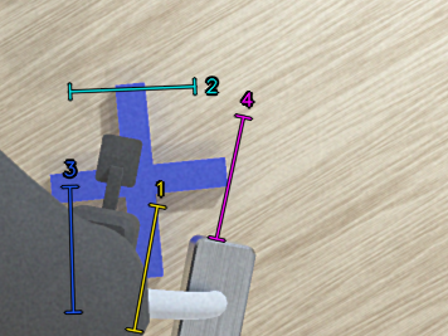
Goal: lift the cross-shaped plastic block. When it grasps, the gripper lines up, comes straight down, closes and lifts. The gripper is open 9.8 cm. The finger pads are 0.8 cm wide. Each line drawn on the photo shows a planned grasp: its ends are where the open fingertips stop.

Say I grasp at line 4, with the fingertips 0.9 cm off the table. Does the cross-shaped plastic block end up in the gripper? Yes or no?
No
